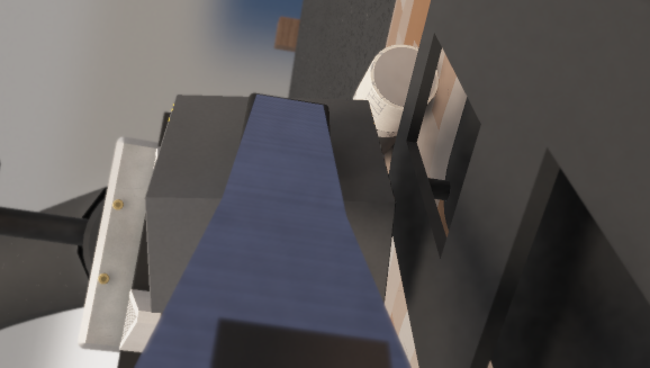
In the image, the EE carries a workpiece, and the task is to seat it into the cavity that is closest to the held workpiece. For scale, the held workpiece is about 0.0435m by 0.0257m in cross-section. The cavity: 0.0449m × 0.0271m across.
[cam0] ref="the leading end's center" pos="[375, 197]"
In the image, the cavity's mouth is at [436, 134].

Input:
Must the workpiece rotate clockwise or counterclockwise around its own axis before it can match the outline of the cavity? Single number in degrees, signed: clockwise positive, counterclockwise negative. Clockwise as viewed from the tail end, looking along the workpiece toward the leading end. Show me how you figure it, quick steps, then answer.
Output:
Across its leading end, its midline runs from [370, 247] to [380, 144]
Matched to the cavity, that would run from [370, 247] to [380, 144]
So it's rolled about 0°
So: 0
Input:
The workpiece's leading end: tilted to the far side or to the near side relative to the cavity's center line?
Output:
near side
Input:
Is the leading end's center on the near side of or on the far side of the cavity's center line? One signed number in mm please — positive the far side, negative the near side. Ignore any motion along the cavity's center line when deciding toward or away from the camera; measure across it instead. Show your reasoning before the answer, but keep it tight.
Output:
Leading end at [375, 197], cavity at [436, 134]
Gap along the axis ≈ 8.0 mm
Pushed straight in, it lands at [412, 202]
Its miss has a component of 15.5 px to the far side
Scale that way ≈ 1.23 px/mm
Offset = 15.5 / 1.23 = 12.6 mm
So: +12.6
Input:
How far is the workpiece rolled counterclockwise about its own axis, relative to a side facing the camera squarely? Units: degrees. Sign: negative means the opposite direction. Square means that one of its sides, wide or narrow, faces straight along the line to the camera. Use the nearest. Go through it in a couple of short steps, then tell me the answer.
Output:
Across its leading end, its midline runs from [370, 247] to [380, 144]
Square to the camera, that would run from [375, 259] to [375, 137]
So it's rolled about 32° clockwise
So: -32
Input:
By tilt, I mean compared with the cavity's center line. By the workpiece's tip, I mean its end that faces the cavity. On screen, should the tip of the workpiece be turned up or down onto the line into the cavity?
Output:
down
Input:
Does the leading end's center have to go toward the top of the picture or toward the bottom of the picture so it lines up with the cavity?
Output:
up
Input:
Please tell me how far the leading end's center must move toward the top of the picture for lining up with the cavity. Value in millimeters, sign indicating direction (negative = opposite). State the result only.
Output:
+14.6
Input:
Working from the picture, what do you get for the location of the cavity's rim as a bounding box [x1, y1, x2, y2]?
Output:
[406, 32, 481, 259]
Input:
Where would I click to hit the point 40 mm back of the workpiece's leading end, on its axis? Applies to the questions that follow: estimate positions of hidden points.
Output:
[185, 193]
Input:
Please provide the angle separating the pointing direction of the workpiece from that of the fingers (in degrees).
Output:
87 degrees
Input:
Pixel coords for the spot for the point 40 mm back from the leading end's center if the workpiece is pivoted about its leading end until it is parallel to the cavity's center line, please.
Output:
[187, 170]
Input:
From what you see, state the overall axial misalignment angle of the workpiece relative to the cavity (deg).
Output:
7 degrees
